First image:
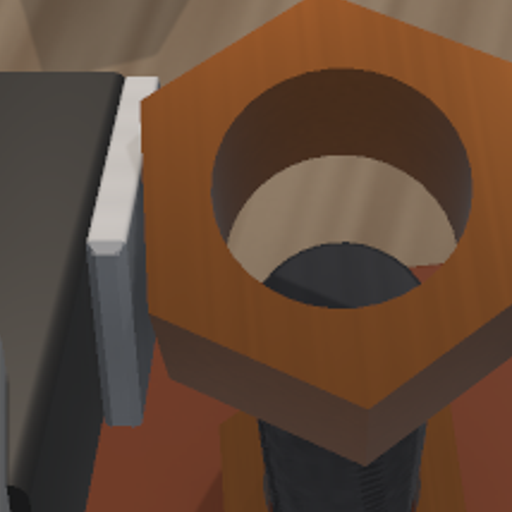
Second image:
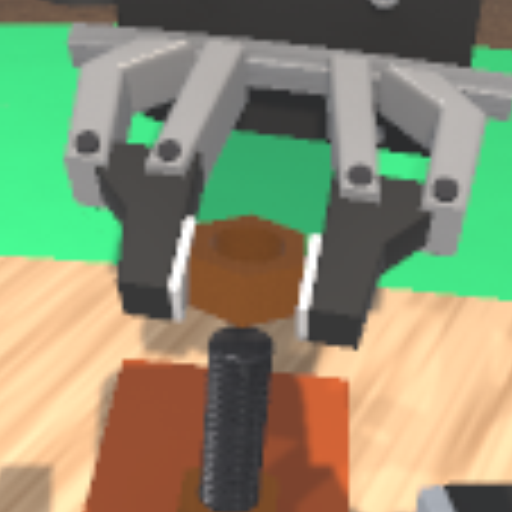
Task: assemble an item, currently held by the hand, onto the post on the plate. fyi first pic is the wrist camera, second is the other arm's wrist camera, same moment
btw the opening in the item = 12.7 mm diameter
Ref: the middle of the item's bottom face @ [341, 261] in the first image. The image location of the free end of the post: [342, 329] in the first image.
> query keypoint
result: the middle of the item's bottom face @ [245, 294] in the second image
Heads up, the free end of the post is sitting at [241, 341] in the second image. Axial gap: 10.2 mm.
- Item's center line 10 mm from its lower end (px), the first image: [341, 184]
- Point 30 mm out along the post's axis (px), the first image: [341, 96]
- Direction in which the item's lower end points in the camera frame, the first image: [0.00, 0.53, 0.85]
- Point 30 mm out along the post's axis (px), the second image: [252, 193]
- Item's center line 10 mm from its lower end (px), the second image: [248, 245]
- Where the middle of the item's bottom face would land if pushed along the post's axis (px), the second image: [241, 342]
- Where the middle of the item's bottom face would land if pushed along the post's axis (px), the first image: [341, 324]
